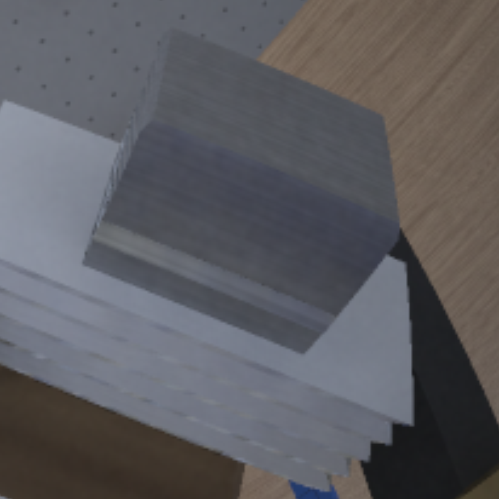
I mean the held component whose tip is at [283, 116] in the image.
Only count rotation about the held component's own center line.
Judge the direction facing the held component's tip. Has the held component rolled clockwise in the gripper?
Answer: yes

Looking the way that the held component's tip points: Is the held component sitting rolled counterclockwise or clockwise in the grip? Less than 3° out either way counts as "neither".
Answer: counterclockwise
